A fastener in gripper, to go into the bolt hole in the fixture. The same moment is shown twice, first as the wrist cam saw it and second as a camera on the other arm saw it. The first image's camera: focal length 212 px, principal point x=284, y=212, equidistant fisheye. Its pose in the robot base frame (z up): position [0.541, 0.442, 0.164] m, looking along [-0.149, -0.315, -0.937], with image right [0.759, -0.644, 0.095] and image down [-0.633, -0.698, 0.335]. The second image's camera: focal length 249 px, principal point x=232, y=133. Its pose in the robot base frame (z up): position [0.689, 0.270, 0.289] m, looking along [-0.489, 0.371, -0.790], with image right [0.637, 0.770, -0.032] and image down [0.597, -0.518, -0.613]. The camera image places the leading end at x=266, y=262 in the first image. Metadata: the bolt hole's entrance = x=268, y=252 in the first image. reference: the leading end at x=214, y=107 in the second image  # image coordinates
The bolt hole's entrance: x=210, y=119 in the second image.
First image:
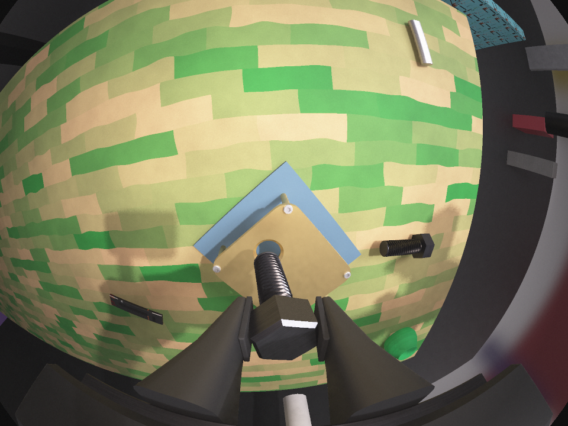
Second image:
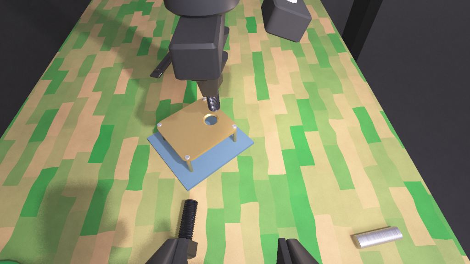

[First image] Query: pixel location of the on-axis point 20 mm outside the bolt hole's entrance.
x=269, y=269
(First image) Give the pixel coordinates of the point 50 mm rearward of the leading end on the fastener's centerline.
x=283, y=327
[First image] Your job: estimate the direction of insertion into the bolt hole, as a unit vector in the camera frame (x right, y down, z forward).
[-0.10, -0.34, 0.94]
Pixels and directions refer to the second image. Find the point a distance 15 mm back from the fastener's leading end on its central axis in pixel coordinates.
x=213, y=99
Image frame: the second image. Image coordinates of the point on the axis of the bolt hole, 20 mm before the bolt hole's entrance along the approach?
x=209, y=109
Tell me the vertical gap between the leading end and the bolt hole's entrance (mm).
22.5 mm
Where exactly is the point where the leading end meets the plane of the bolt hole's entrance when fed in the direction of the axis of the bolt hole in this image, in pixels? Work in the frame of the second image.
x=215, y=118
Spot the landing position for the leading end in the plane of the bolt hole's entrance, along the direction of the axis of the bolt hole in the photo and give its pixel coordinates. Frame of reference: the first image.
x=266, y=244
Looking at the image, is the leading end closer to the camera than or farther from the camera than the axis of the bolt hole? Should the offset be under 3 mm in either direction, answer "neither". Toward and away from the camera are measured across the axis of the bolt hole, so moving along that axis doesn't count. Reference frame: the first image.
closer
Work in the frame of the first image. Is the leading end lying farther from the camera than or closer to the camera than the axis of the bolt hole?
closer
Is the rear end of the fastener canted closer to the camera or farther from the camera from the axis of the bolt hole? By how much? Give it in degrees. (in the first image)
0°
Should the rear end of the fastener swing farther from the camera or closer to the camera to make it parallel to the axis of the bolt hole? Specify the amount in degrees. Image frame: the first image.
0°
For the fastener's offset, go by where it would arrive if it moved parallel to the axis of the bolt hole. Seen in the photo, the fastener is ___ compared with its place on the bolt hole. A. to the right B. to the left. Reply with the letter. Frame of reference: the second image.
A
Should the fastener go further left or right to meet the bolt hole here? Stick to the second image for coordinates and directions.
left
